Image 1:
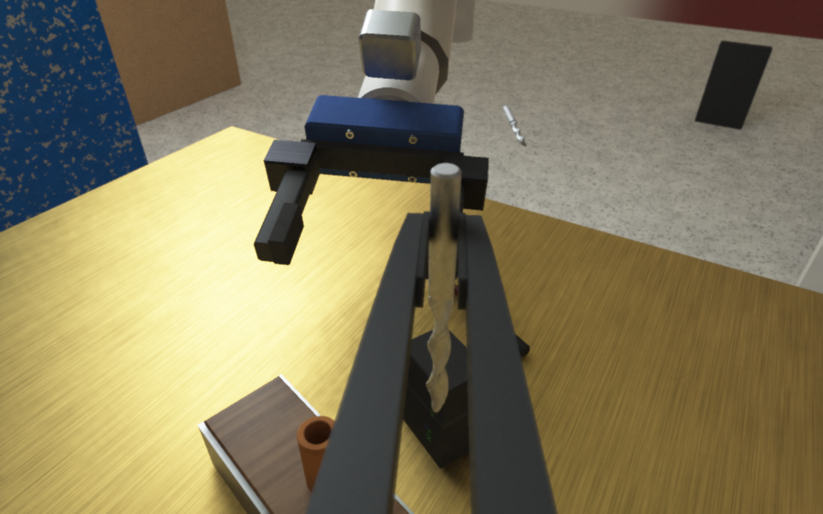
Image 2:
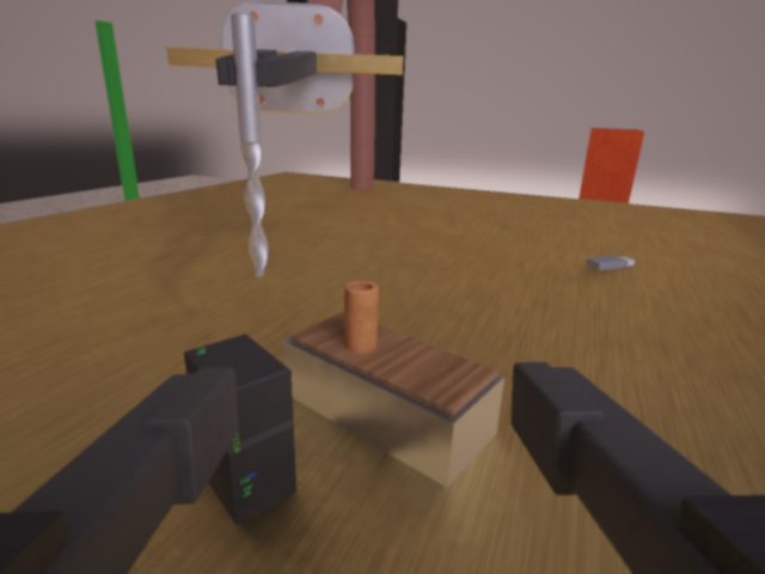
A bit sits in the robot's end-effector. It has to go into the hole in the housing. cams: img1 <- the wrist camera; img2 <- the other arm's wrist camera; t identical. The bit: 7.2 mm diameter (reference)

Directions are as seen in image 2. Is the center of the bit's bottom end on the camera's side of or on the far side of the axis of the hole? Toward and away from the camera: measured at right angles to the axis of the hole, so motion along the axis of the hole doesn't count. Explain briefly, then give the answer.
Image 2: lower end at [259, 274], hole at [361, 286]
Image 1: lower end at [436, 403], hole at [317, 432]
Let g be the gap along the axis, d the offset away from image 2's camera, and s the offset to the right in image 2
s ≈ -39.3 mm
In image 2 it looks 4.0 mm out along the axis: 0.93 g + 0.35 d + 0.04 s = 4.0
In image 1 it looks 0.1 mm out along the axis: 0.59 g - 0.77 d + 0.22 s = 0.1
Solving: g = 8.0 mm, d = -5.3 mm
Answer: camera's side

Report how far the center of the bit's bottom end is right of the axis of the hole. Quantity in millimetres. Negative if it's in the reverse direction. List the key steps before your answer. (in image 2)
Lower end at [259, 274], hole at [361, 286]
Gap along the axis ≈ 7.9 mm
Pushed straight in, it lands at [261, 293]
Its miss has a component of 100.6 px left
Scale that way ≈ 2.56 px/mm
Offset = 100.6 / 2.56 = 39.3 mm
Answer: -39.3
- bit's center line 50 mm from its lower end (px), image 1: [441, 286]
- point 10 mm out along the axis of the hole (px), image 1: [314, 413]
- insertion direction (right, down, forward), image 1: [0.00, 0.80, 0.59]
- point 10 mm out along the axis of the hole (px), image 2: [361, 262]
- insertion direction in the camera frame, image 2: [-0.03, 0.93, 0.36]
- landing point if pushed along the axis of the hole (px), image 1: [435, 418]

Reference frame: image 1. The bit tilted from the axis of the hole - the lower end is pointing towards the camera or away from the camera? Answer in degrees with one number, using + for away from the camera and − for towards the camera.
0
